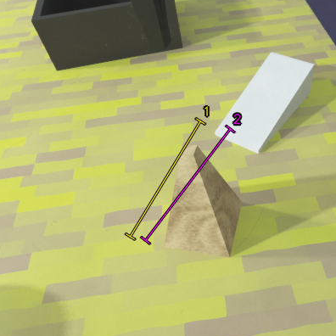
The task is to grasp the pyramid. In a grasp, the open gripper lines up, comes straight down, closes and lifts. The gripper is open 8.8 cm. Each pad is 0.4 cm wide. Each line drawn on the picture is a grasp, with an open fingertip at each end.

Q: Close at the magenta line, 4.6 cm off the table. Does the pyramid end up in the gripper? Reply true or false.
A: true
